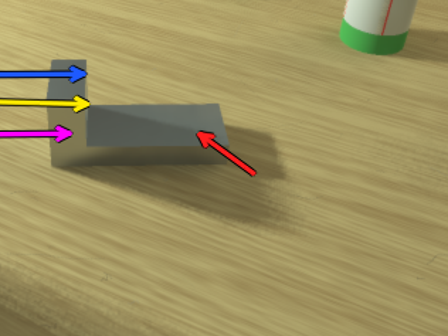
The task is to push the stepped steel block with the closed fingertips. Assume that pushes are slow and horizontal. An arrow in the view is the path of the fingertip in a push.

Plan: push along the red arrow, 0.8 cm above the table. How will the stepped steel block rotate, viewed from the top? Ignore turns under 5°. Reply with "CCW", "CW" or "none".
CCW
